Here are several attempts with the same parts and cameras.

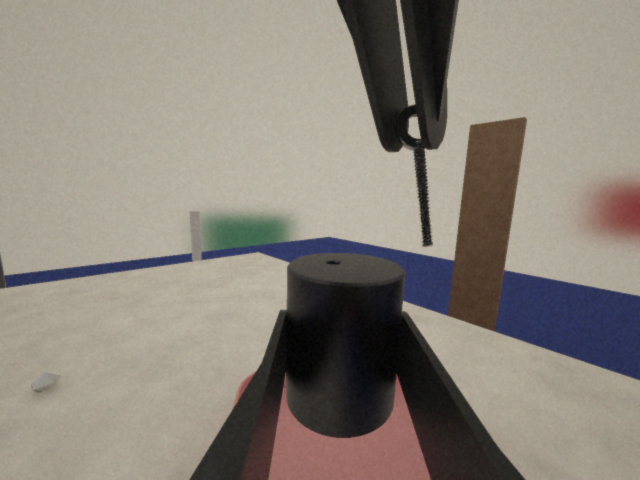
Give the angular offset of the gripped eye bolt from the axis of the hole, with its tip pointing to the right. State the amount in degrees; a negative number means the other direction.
9.4

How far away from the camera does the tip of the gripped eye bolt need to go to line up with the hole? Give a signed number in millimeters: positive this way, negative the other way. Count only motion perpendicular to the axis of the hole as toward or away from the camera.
-8.8
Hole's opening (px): (333, 262)
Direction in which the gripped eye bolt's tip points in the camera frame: [0.11, 0.99, 0.05]

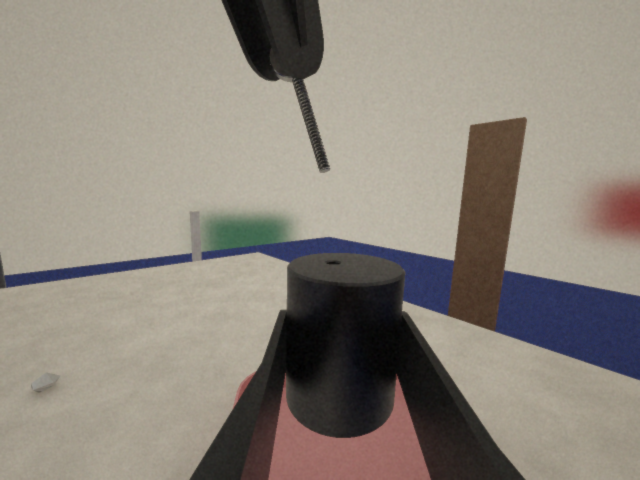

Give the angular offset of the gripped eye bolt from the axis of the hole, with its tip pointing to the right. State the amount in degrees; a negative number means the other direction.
18.5

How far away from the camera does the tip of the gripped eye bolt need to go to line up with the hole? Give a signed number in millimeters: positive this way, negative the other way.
-4.4
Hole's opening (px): (333, 262)
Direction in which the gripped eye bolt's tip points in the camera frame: [0.29, 0.96, -0.04]

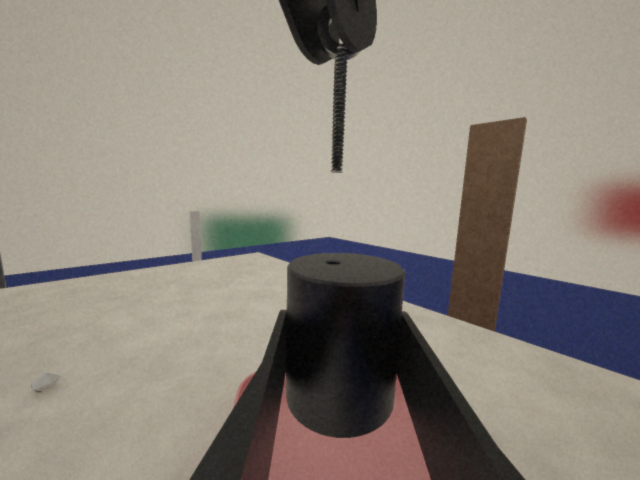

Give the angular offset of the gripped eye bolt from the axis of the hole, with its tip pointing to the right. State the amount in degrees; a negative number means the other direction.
0.0

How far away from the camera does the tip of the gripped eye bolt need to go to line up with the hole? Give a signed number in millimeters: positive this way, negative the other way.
0.0
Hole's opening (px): (333, 262)
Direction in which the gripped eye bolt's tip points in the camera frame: [-0.04, 0.99, 0.17]

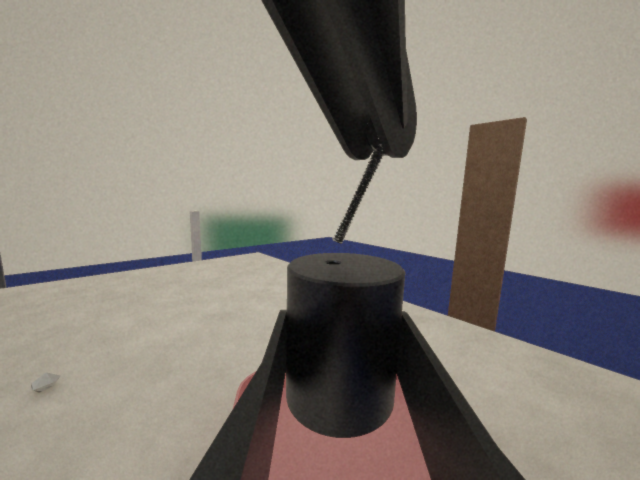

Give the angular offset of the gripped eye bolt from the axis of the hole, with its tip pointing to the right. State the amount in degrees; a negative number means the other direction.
-22.4

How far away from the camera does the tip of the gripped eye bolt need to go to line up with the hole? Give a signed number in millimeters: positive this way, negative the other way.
-5.8
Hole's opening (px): (333, 262)
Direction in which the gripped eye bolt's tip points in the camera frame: [-0.42, 0.89, 0.17]

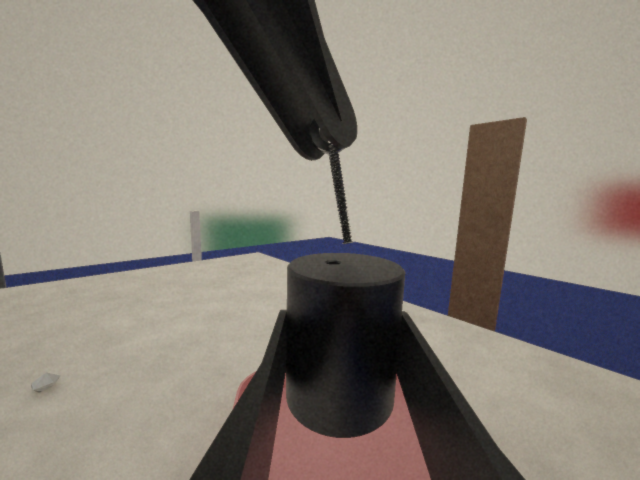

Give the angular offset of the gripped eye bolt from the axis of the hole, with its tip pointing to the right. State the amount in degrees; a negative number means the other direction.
11.6

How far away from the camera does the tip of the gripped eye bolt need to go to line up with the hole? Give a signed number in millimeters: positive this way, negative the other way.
-7.6
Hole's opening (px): (333, 262)
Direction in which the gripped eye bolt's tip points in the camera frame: [0.16, 0.99, 0.01]

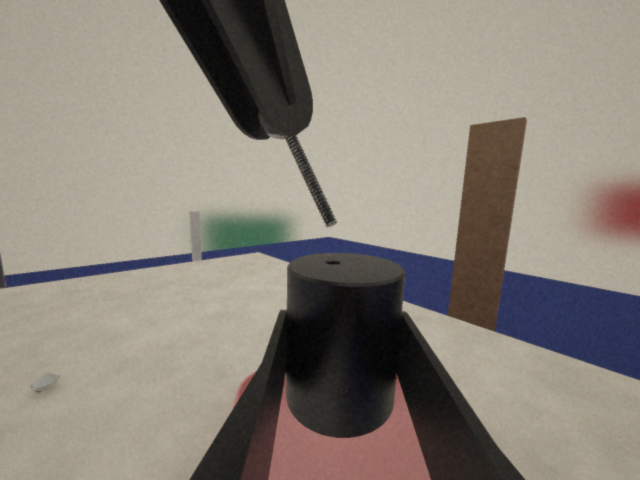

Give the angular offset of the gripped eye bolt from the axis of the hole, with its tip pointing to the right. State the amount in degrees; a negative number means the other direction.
26.8

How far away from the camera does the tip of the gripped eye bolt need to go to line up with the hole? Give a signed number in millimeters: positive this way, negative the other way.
5.0
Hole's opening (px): (333, 262)
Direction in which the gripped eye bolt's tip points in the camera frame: [0.42, 0.90, -0.15]

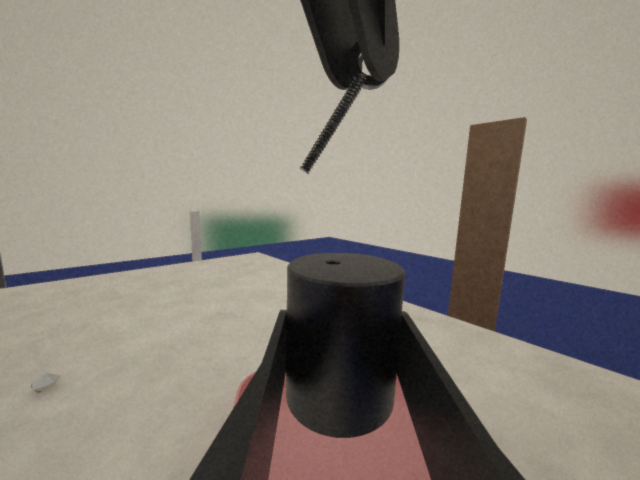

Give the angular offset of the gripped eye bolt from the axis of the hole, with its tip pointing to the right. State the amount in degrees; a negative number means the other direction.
-30.6

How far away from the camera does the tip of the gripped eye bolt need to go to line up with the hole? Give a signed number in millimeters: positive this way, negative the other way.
-5.1
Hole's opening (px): (333, 262)
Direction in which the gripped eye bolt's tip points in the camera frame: [-0.54, 0.84, 0.08]

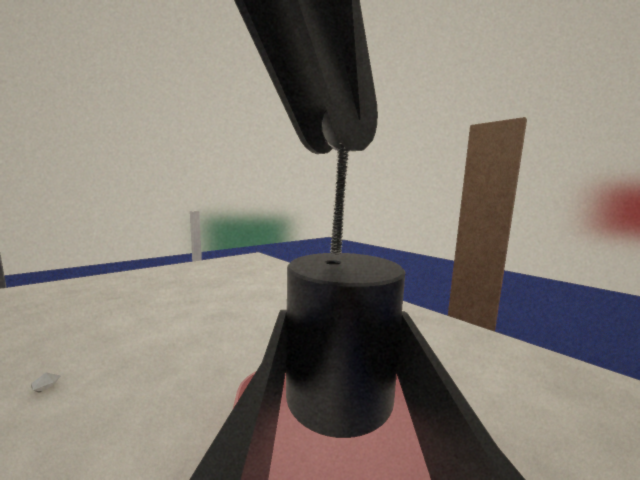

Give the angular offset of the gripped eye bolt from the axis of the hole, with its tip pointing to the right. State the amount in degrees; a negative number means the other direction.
-1.8

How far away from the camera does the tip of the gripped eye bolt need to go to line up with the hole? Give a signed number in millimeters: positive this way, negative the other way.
-1.2
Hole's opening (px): (333, 262)
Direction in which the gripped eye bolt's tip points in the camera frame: [-0.07, 0.98, 0.19]
